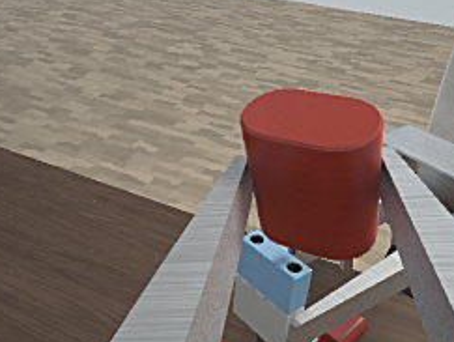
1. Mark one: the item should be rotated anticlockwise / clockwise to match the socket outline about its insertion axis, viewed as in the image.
clockwise
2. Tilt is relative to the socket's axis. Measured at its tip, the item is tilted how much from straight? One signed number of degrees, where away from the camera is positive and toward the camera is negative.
+13°
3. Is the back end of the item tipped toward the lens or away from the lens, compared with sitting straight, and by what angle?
Toward the lens, 13°
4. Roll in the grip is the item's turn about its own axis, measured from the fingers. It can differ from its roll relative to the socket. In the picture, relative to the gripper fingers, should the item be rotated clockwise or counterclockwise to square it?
It should be rotated counterclockwise.
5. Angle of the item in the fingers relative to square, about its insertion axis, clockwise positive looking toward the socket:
+25°
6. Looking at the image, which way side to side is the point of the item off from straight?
Right
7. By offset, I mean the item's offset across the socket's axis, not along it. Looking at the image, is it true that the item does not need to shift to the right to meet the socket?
Yes
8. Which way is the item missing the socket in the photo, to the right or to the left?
It's missing it to the right.
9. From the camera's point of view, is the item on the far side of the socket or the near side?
The near side
